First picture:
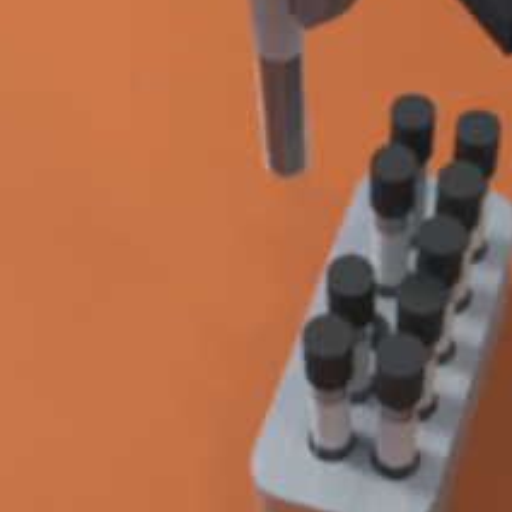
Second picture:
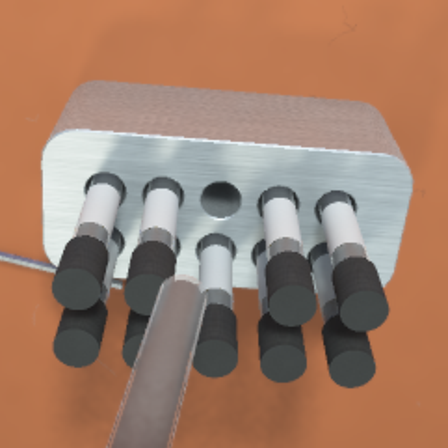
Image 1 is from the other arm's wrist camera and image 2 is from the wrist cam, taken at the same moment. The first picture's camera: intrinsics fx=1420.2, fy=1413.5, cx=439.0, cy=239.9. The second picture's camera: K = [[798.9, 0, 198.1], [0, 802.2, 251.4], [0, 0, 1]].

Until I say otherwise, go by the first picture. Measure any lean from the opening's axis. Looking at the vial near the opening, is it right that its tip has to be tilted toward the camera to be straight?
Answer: Yes
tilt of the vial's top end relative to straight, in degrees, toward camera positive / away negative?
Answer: +7°
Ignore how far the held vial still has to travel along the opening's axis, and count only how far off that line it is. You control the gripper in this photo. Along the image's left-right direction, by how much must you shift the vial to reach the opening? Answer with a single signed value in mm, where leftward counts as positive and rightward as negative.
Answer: -17.1 mm
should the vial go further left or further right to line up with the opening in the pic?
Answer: further right
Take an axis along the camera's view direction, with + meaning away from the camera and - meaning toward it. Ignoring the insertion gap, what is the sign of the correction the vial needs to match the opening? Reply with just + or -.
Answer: +
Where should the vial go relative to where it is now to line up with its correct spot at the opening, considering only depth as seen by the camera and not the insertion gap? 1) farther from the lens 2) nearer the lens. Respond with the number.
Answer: 1
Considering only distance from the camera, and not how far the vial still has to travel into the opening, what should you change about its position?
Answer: Move it farther from the camera
